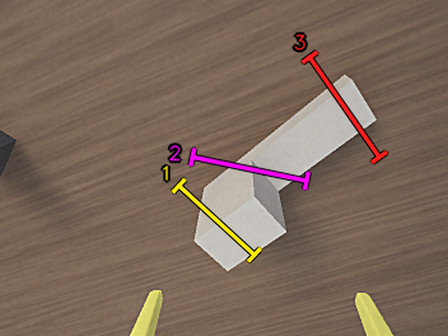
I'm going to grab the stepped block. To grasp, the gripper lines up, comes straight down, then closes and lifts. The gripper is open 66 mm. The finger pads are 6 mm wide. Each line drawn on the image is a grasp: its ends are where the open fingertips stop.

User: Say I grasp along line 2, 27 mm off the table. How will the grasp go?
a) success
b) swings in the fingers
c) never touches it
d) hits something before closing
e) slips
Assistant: e
